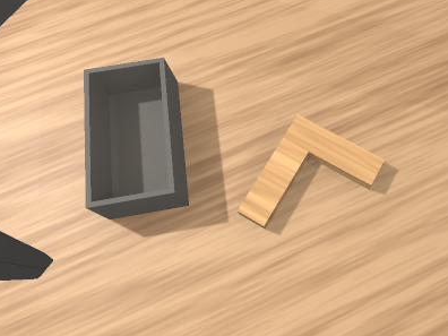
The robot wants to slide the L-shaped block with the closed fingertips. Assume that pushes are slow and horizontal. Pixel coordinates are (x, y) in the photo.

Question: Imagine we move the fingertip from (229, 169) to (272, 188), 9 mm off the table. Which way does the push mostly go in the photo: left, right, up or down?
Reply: right

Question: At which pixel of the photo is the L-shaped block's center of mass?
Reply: (306, 165)

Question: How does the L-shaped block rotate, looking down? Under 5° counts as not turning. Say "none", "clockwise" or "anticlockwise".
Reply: anticlockwise
